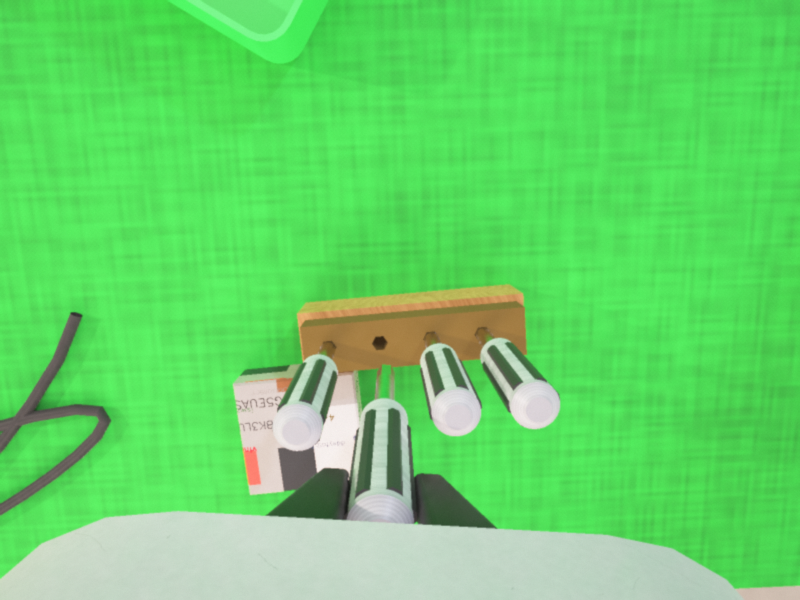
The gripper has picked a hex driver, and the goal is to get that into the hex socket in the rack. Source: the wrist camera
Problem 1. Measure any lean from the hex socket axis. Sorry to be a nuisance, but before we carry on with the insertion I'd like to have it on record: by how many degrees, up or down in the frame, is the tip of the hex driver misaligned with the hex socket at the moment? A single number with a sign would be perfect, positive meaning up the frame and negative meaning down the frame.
+1.8°

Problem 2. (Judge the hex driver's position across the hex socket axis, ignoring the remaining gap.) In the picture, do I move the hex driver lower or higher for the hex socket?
Move it higher in the picture.

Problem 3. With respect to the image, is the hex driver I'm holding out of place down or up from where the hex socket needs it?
down

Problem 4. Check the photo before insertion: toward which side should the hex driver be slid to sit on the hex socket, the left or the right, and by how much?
The left, 2.4 mm

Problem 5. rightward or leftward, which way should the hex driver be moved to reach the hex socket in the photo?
leftward

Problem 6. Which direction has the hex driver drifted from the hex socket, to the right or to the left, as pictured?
It has drifted to the right.

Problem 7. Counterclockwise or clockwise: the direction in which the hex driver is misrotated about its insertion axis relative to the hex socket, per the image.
clockwise
